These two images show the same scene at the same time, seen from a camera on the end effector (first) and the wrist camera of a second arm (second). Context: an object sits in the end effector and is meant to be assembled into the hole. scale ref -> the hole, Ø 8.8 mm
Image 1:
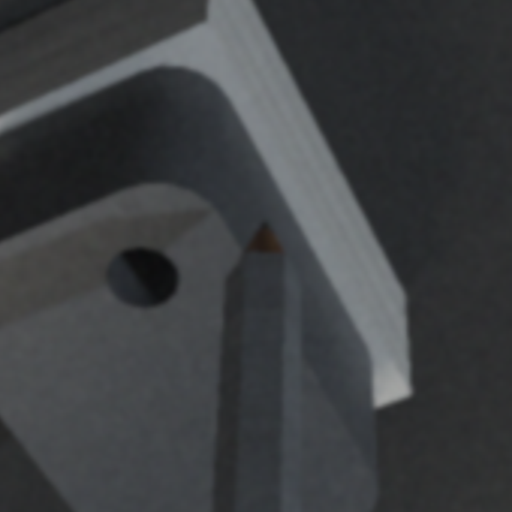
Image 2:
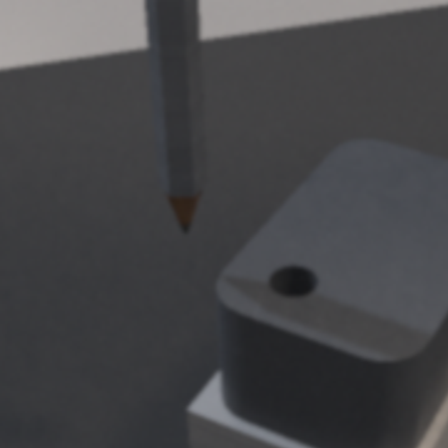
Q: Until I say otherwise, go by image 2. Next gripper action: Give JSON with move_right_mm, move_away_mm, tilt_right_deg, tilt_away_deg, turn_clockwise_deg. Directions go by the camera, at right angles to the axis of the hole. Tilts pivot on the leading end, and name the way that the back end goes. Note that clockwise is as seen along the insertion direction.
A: {"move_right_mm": 18.6, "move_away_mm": -5.6, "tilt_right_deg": 0, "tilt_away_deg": 0, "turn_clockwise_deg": 0}

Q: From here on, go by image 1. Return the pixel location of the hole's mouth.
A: (142, 278)

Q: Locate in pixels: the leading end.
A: (265, 225)

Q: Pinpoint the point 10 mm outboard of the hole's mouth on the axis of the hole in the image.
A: (137, 329)

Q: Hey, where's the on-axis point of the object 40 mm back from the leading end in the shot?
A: (257, 466)

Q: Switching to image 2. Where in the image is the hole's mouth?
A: (293, 281)

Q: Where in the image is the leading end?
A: (185, 232)

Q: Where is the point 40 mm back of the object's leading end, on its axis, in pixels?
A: (173, 27)

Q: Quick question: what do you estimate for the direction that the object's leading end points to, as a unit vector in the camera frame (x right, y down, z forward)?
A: [-0.05, 0.80, 0.60]

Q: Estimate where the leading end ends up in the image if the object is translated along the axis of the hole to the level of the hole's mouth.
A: (187, 264)

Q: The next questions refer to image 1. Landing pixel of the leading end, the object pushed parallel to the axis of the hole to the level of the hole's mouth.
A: (266, 188)

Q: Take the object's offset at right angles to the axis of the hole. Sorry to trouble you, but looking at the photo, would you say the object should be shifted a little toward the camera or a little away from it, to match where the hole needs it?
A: away

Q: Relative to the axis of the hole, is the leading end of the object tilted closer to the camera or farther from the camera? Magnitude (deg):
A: 0 degrees
